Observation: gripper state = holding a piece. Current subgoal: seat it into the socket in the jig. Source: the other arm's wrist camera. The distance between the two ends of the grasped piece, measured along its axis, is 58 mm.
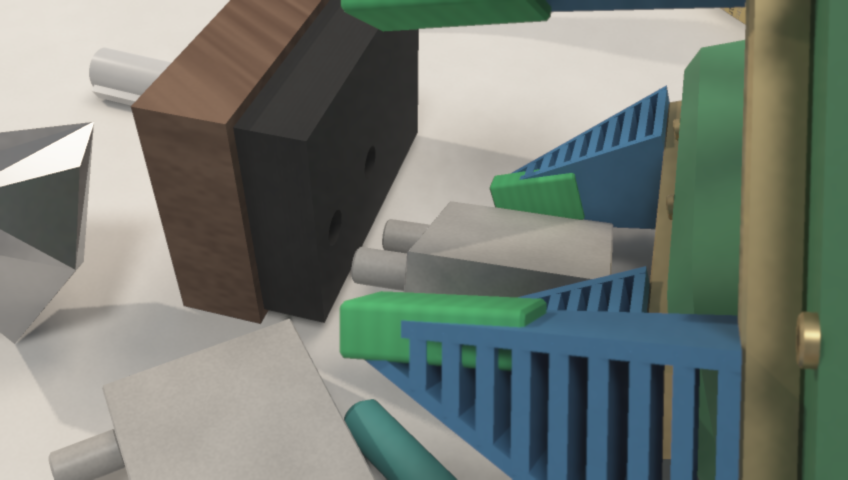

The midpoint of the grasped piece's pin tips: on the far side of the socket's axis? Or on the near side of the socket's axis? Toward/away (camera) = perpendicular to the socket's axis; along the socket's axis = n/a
near side
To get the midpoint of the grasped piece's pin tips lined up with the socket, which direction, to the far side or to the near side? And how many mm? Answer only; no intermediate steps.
6 mm to the far side
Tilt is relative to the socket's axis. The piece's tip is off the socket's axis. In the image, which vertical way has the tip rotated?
Down
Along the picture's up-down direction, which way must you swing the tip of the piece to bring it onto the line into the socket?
Upward
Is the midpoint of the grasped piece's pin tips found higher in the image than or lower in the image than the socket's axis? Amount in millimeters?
13 mm lower
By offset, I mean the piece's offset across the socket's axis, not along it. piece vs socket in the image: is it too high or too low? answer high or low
low
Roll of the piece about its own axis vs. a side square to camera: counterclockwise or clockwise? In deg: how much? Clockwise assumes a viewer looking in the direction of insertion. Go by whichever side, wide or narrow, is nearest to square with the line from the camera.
18 deg counterclockwise
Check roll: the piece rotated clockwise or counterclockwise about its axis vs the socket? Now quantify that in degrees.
27 deg clockwise
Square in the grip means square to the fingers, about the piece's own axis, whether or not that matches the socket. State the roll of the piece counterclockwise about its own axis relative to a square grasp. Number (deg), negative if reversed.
-19
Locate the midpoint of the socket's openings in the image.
x=353, y=193
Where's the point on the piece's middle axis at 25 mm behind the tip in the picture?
x=469, y=263
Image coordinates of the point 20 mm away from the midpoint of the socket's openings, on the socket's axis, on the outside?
x=427, y=208
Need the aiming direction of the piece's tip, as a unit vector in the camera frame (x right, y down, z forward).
[-0.97, -0.14, 0.19]
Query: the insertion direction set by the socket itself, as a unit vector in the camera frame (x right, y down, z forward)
[-0.96, -0.20, 0.20]
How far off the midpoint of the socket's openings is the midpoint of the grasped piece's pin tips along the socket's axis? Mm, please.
9 mm
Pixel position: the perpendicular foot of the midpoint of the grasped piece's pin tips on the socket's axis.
x=387, y=200
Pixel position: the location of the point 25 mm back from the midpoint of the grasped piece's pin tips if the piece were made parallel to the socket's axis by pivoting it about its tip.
x=468, y=269
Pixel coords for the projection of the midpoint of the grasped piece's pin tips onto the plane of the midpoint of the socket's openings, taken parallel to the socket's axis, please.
x=337, y=241
